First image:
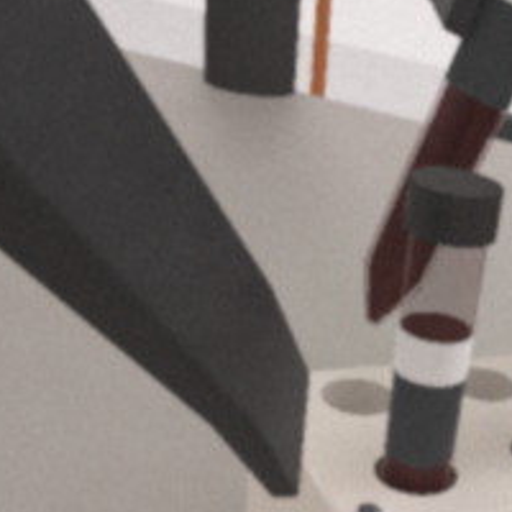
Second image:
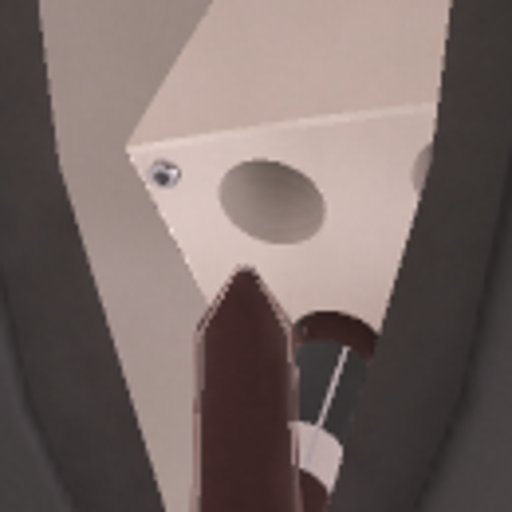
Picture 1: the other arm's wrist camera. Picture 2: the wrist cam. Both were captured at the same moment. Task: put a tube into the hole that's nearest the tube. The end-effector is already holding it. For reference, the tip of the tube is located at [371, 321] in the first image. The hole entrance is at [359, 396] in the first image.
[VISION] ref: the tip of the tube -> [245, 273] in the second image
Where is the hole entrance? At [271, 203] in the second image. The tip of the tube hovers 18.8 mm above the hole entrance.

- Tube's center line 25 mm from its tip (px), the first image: [415, 225]
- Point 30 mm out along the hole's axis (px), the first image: [371, 277]
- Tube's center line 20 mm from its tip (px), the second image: [245, 371]
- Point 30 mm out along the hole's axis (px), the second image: [216, 329]
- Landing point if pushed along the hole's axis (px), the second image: [278, 197]
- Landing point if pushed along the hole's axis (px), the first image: [364, 393]
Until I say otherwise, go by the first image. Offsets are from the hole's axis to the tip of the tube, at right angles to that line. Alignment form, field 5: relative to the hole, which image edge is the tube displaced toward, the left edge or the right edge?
Right edge
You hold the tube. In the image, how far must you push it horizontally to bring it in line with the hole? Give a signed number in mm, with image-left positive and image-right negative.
+1.0 mm
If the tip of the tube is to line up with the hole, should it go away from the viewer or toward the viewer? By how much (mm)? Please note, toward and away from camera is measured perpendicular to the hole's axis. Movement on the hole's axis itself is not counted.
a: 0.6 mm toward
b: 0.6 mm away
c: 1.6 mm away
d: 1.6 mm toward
d
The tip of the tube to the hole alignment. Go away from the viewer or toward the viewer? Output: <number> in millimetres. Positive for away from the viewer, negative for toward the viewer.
-1.6
